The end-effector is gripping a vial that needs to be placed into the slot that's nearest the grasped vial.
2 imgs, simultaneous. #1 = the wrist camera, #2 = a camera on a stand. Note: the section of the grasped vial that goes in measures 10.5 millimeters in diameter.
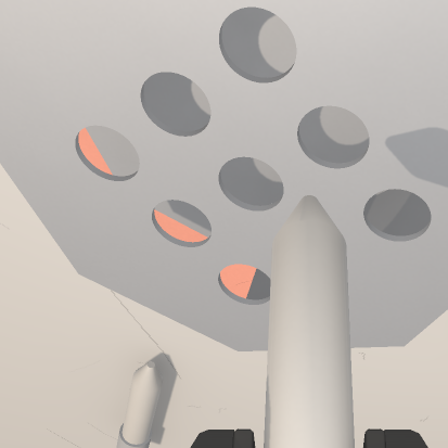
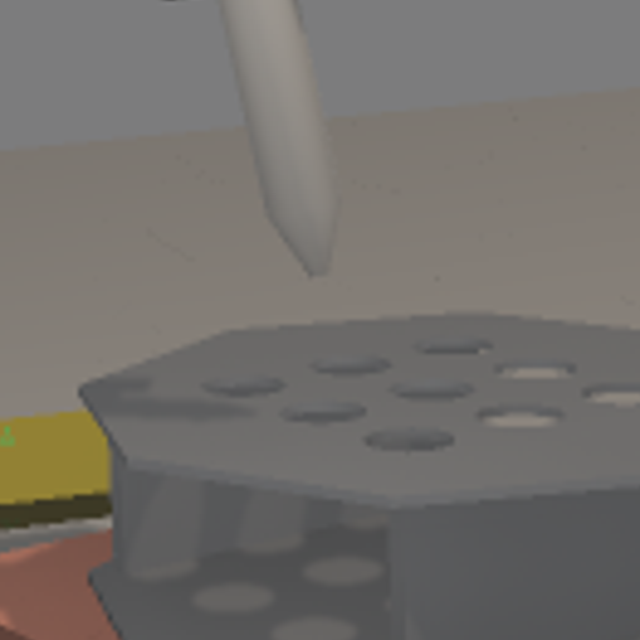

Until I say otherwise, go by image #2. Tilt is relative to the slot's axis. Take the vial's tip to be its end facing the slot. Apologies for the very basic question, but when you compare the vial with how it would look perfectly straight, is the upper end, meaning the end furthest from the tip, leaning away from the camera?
Yes

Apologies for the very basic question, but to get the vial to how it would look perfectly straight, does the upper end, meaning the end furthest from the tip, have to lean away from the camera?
No

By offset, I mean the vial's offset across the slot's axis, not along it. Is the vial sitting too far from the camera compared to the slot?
No

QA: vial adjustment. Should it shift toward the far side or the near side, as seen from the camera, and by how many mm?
Far side, 3 mm

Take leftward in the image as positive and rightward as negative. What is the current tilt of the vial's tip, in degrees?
-11.3°

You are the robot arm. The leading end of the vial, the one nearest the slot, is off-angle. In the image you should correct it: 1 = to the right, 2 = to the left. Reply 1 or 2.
2

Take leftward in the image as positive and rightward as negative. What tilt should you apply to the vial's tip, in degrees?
11.3°
